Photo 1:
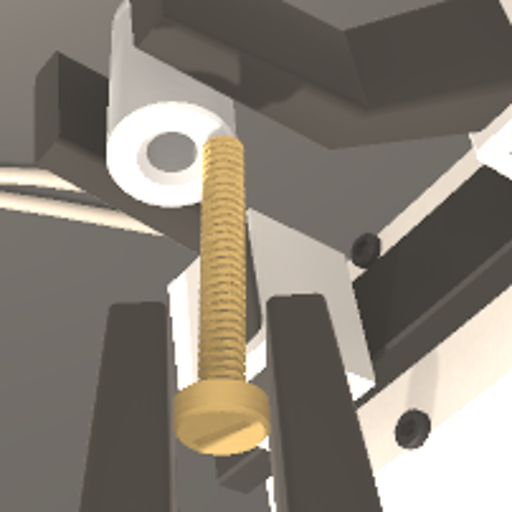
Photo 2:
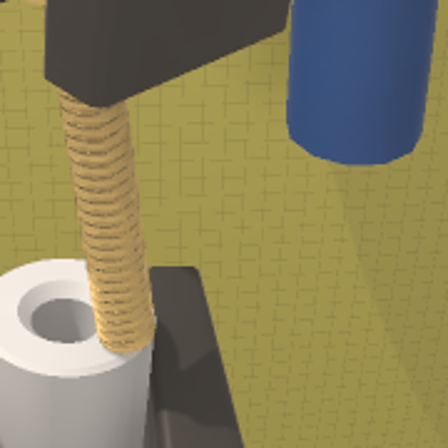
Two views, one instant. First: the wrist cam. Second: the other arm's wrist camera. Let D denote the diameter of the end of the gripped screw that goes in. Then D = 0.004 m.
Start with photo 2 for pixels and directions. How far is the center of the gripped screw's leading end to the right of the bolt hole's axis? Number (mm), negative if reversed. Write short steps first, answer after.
Tip at x=126, y=334, bolt hole at x=65, y=310
Gap along the axis ≈ 0.4 mm
Pushed straight in, it lands at x=126, y=339
Its miss has a component of 62.0 px right
Scale that way ≈ 14.61 px/mm
Offset = 62.0 / 14.61 = 4.2 mm
So: 4.2
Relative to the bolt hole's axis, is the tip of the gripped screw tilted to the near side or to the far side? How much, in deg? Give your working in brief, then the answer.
Tip at x=126, y=334
10 mm back along its center line: x=110, y=222
If it were straight, that would be at x=135, y=215
The difference has a component of 6.6 px to the near side
At about 9.49 px/mm, that's 6.6 / 9.49 = 0.7 mm
Its back end leans asin(0.7 / 10) = 4° that way, so its tip points to the far side
So: Far side, 4 degrees
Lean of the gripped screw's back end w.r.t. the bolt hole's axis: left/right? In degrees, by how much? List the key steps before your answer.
Tip at x=126, y=334
10 mm back along its center line: x=110, y=222
If it were straight, that would be at x=135, y=215
The difference has a component of 24.7 px left
At about 16.04 px/mm, that's 24.7 / 16.04 = 1.5 mm
Its back end leans asin(1.5 / 10) = 9° that way, so its tip points right
So: Left, 9 degrees
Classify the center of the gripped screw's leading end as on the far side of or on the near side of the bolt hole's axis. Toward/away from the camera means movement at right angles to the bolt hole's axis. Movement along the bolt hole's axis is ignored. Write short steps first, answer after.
Photo 2: tip at x=126, y=334, bolt hole at x=65, y=310
Photo 1: tip at x=223, y=148, bolt hole at x=172, y=158
Let g be the gap along the axis, d the offset away from photo 2's camera, and s the offset to the right in photo 2
s ≈ 4.2 mm
In photo 2 it looks -1.5 mm out along the axis: 0.76 g + 0.65 d - 0.02 s = -1.5
In photo 1 it looks -0.8 mm out along the axis: 0.61 g - 0.53 d - 0.59 s = -0.8
Solving: g = 0.4 mm, d = -2.7 mm
So: Near side
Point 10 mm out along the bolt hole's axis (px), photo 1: x=173, y=228
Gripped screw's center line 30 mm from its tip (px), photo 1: x=221, y=427
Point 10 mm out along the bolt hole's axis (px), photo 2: x=70, y=193
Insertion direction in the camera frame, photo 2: [-0.02, 0.87, 0.49]
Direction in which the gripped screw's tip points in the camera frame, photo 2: [0.14, 0.83, 0.54]
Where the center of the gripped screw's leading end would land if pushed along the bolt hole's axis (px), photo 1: x=223, y=145
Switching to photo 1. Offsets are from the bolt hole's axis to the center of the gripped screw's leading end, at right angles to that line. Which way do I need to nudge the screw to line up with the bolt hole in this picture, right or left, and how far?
Left, 4.8 mm
